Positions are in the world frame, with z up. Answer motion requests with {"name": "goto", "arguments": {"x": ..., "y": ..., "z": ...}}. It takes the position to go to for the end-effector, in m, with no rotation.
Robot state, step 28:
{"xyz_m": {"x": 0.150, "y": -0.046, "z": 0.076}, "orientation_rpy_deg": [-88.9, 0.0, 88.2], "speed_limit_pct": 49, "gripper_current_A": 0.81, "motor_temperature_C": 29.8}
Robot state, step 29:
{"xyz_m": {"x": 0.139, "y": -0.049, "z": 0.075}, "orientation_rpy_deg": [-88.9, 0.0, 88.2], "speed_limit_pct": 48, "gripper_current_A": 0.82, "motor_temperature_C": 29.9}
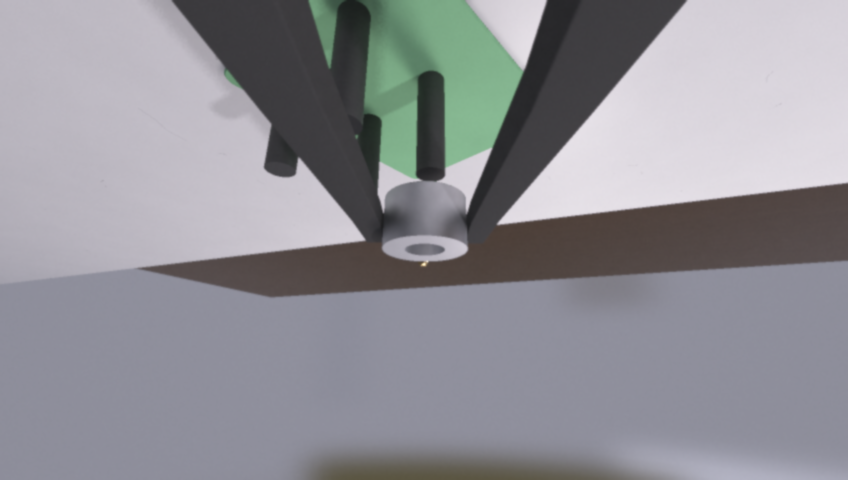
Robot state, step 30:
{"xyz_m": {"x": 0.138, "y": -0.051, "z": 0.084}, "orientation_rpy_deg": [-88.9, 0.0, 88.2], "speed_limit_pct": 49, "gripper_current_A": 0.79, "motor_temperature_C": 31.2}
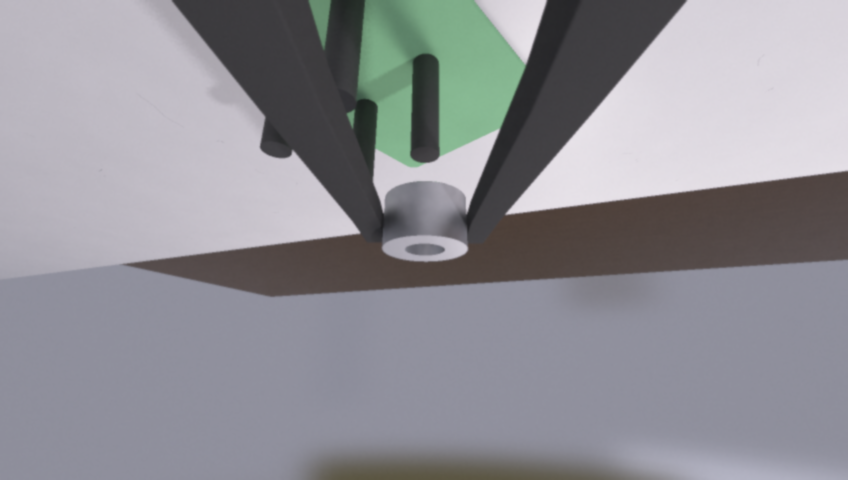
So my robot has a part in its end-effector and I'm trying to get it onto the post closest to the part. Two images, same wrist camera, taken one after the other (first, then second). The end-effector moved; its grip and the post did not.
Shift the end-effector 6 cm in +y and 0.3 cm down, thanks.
{"name": "goto", "arguments": {"x": 0.138, "y": 0.009, "z": 0.081}}
